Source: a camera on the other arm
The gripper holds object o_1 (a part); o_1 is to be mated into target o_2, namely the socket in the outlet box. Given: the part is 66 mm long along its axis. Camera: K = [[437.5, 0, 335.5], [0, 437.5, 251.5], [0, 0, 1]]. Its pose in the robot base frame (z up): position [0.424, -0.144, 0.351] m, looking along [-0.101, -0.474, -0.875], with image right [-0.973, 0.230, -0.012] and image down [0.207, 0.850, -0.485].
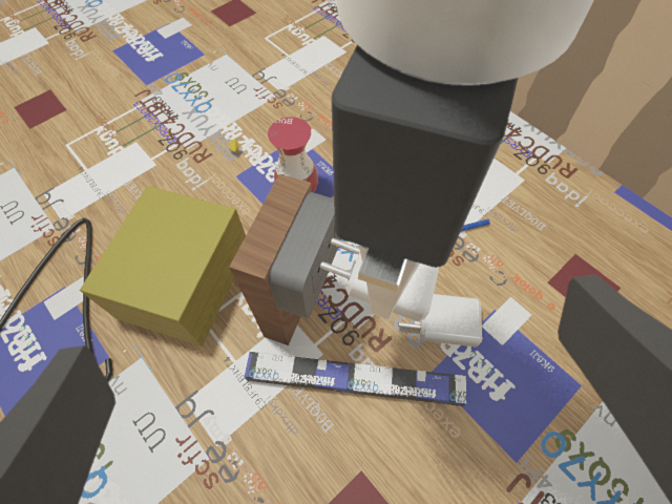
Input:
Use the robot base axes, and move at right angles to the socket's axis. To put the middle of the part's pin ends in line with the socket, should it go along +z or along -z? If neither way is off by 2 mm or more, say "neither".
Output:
-z
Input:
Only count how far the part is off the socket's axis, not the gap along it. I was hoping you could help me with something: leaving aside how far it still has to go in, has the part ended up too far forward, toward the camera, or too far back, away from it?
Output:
forward
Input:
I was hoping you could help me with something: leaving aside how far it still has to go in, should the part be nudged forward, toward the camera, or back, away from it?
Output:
back
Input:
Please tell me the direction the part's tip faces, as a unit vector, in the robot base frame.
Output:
[0.83, -0.53, 0.15]
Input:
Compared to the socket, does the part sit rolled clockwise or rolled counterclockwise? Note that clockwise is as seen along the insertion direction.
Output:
clockwise
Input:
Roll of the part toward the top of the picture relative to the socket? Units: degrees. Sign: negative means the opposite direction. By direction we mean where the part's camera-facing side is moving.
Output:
10
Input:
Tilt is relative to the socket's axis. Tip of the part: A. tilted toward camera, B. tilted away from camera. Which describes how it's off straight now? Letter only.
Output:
A
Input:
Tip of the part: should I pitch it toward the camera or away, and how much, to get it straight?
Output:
Away, 8°
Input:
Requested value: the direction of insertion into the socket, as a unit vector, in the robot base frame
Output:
[0.84, -0.55, 0.00]
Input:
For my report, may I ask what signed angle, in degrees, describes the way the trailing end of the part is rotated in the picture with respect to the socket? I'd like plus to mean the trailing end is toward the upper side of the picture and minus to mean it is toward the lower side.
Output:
-4°
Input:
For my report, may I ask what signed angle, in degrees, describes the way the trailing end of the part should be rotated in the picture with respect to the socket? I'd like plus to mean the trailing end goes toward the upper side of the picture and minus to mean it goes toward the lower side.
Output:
+4°
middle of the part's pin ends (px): (325, 252)
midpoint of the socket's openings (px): (324, 257)
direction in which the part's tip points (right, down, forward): [-0.93, -0.36, 0.03]
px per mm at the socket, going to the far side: 0.3
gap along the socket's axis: 4 mm
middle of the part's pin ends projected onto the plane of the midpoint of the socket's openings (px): (319, 250)
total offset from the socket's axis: 22 mm
